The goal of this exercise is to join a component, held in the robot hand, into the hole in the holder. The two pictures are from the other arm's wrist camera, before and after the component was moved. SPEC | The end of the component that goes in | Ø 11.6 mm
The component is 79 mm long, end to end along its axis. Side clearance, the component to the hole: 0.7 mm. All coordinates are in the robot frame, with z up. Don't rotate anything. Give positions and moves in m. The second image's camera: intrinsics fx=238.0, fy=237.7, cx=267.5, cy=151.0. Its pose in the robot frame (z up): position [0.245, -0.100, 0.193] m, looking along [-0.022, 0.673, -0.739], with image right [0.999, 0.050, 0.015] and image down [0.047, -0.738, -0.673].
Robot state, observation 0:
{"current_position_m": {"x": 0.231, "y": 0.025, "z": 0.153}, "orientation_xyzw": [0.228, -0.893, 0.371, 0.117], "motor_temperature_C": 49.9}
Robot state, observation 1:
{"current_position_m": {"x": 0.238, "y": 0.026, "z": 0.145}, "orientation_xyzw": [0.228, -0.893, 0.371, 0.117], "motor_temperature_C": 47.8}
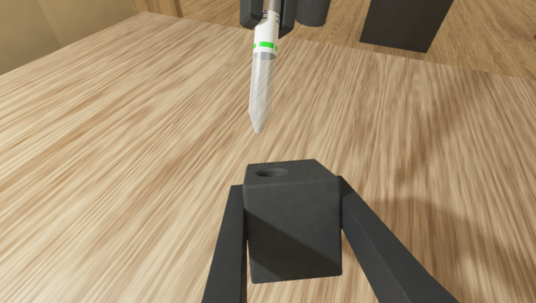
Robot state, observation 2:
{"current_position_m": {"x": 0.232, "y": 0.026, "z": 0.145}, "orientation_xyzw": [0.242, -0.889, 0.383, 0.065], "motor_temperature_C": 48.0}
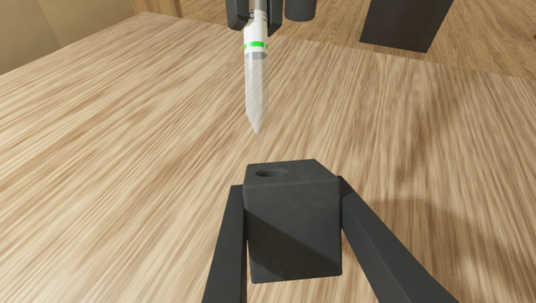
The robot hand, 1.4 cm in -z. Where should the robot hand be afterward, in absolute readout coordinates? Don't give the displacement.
{"x": 0.232, "y": 0.026, "z": 0.131}
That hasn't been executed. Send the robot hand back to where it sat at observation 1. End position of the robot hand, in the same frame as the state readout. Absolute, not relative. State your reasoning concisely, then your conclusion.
Now at {"x": 0.232, "y": 0.026, "z": 0.145}
Move by {"x": 0.006, "y": 0.000, "z": 0.000}
x: 0.232 + 0.006 = 0.238
y: 0.026 + 0.000 = 0.026
z: 0.145 + 0.000 = 0.145
Answer: {"x": 0.238, "y": 0.026, "z": 0.145}
